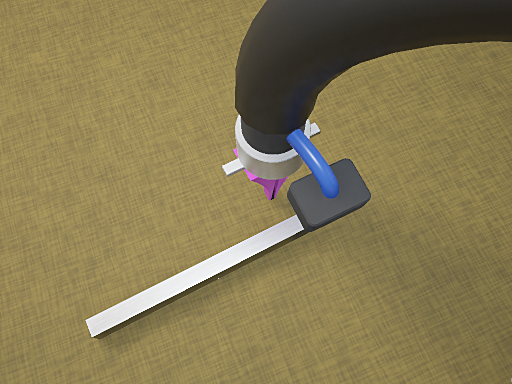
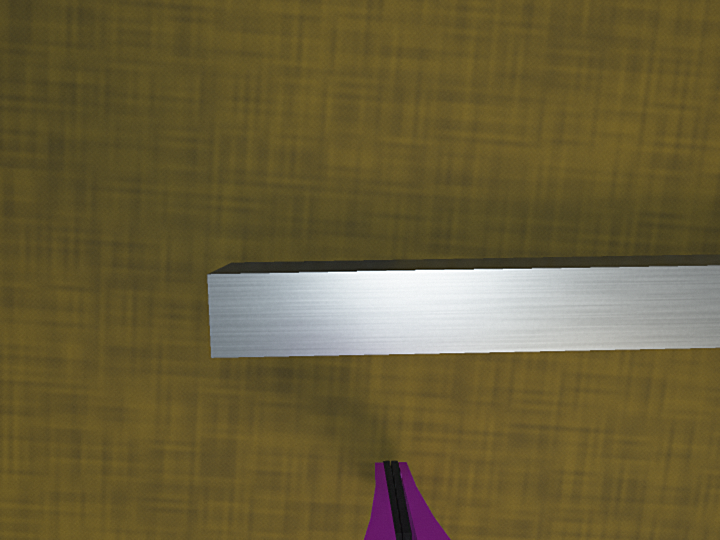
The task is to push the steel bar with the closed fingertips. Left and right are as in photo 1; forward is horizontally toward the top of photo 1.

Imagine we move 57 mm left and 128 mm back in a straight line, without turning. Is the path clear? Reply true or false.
false
